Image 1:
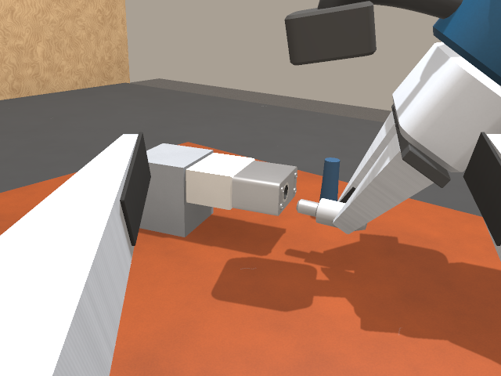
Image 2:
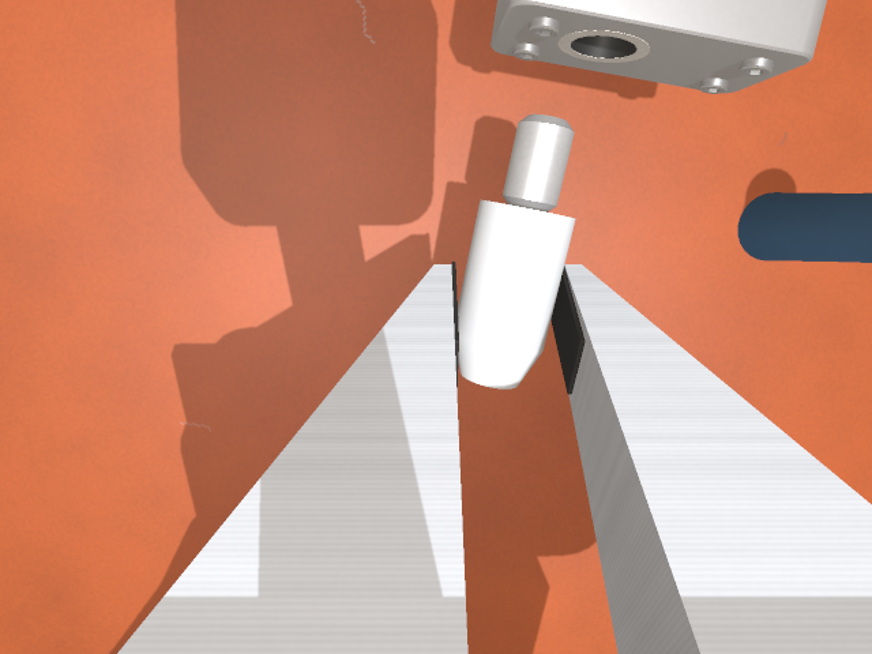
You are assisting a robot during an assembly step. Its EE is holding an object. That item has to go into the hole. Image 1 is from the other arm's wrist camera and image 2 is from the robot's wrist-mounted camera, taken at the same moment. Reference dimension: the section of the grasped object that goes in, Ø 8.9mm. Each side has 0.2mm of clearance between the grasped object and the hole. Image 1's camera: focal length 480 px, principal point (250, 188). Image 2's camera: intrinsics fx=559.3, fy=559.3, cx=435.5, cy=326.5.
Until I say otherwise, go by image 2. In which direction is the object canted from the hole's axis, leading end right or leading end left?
Right
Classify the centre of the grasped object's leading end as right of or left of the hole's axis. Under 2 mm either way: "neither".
Left
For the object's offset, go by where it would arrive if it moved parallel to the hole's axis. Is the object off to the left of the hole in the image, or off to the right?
It's off to the left.
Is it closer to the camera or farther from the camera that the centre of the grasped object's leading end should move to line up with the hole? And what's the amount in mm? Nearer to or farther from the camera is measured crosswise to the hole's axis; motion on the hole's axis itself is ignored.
Closer, 4.1 mm
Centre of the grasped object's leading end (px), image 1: (298, 205)
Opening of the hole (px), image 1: (285, 192)
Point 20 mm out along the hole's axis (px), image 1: (316, 197)
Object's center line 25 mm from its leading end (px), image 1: (337, 214)
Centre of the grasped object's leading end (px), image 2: (548, 119)
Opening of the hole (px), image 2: (603, 47)
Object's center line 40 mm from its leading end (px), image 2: (492, 361)
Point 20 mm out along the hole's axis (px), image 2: (576, 188)
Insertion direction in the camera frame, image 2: [0.15, -0.97, -0.17]
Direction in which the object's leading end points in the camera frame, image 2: [0.19, -0.96, -0.22]
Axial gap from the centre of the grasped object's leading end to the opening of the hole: 9.7 mm
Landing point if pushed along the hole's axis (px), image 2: (559, 52)
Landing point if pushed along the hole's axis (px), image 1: (283, 202)
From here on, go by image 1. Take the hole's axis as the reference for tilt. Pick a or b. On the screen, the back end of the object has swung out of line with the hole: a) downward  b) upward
a
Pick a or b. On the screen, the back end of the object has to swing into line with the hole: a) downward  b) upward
b
